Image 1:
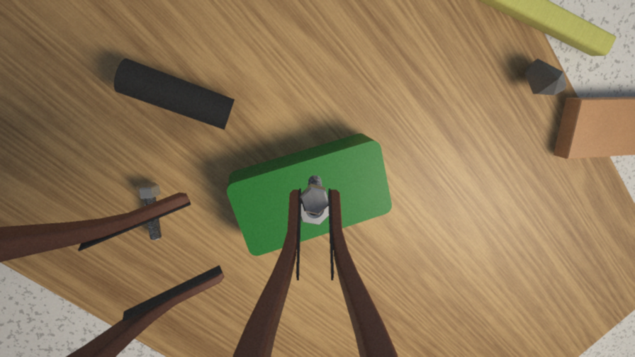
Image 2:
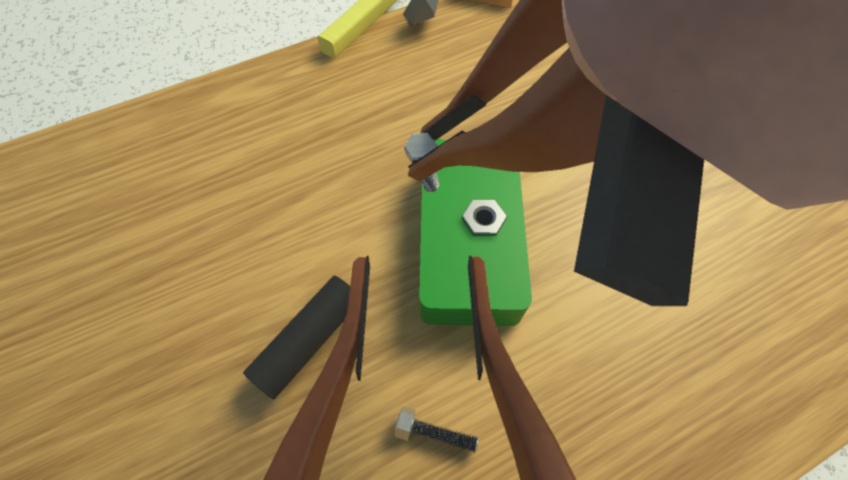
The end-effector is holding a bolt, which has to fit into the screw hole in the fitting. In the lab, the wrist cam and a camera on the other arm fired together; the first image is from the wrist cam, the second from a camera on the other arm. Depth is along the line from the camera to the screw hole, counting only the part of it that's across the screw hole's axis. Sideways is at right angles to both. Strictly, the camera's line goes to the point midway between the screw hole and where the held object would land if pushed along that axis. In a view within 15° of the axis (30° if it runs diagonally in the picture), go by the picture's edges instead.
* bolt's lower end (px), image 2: (431, 185)
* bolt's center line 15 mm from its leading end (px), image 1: (314, 190)
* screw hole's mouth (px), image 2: (484, 215)
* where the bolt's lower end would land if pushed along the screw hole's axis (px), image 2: (430, 211)
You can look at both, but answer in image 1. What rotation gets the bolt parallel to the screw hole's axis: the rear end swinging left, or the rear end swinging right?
right
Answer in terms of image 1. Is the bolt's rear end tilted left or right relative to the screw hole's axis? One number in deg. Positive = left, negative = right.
8
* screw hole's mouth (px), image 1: (315, 209)
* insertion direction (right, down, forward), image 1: [-0.20, -0.31, 0.93]
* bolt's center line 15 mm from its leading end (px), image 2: (426, 167)
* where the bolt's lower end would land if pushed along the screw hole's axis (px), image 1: (307, 169)
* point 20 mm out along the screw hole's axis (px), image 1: (323, 227)
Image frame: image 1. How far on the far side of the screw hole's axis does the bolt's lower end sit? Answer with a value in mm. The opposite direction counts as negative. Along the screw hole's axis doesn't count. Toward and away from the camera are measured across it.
-21.0
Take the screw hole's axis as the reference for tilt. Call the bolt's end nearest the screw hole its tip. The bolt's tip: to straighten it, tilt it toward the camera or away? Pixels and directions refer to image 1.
Toward, by 9°.
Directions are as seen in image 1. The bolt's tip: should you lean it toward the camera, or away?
toward
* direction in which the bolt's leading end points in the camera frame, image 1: [-0.01, -0.23, 0.97]
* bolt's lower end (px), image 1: (314, 181)
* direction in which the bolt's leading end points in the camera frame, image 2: [0.14, 0.31, 0.94]
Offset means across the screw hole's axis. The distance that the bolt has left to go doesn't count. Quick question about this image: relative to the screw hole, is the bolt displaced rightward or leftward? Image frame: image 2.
It's displaced leftward.
